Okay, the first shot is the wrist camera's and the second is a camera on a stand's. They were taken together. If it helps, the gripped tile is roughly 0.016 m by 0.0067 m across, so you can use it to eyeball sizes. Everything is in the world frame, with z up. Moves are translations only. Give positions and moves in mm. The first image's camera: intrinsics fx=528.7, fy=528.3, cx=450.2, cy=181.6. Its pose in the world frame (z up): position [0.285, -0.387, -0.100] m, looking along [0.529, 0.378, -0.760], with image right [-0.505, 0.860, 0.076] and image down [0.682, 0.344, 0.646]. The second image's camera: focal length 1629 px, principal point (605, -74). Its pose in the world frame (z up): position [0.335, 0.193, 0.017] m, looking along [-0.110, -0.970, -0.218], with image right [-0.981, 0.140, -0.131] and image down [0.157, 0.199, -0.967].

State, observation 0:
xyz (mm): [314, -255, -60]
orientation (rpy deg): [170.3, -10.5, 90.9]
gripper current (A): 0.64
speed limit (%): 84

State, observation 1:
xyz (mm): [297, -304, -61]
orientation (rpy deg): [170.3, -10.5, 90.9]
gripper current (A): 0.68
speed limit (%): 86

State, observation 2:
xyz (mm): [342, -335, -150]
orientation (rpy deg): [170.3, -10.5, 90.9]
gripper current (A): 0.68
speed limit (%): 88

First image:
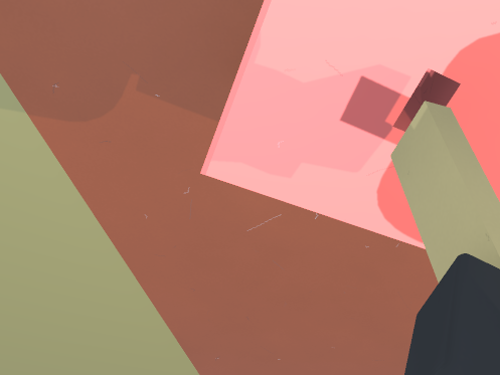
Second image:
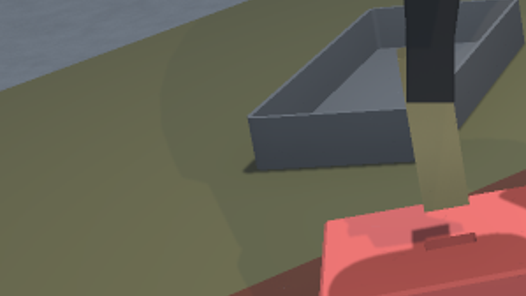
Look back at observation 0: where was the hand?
[314, -255, -60]

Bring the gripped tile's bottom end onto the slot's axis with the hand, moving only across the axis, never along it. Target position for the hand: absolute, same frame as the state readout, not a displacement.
[343, -332, -150]
